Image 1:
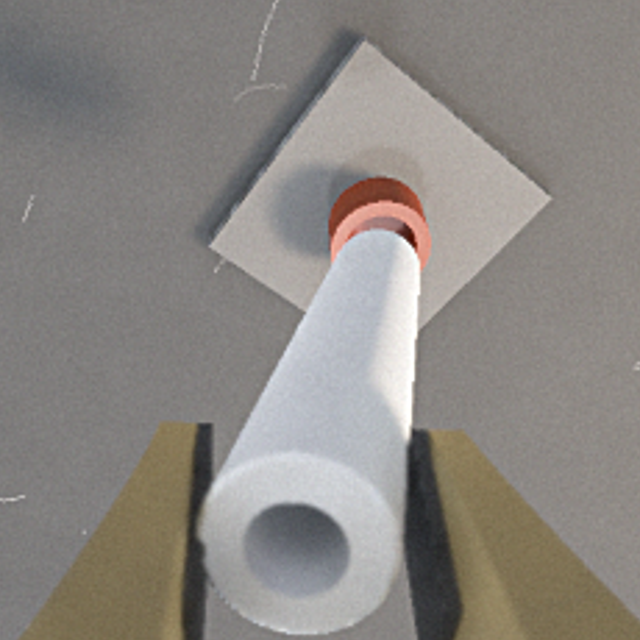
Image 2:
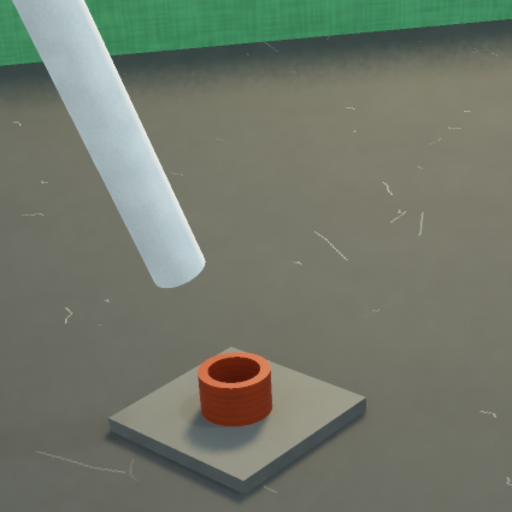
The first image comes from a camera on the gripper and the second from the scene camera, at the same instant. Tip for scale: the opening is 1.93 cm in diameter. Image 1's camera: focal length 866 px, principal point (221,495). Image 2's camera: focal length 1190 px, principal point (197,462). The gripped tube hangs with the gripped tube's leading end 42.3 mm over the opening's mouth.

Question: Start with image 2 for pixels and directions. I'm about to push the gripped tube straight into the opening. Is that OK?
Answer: Not yet. Swing the gripped tube's rear end 18° right and 7° to the far side, pivoting on its leading end. Move the gripped tube 16.1 mm right and 3.6 mm to the far side. Then guide it straight in.
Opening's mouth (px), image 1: (380,249)
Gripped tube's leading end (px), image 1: (375,273)
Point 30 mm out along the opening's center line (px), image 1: (390,306)
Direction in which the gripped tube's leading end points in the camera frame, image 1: [0.21, -0.42, 0.88]
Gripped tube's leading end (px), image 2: (179,270)
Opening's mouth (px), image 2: (233,369)
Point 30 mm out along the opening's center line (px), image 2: (228,294)
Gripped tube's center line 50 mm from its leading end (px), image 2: (118,144)
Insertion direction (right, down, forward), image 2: [0.08, 0.83, 0.55]
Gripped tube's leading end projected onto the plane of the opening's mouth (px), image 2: (190,378)
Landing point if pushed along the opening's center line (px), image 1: (362,194)

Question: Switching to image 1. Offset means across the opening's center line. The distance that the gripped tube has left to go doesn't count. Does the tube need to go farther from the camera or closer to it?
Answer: Farther from the camera, by 16.3 mm.

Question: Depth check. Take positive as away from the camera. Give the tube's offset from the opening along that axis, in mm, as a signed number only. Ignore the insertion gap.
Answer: -16.3

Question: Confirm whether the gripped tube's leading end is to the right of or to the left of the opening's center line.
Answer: Left

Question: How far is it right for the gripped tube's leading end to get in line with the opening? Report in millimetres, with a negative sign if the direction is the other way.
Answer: 2.1
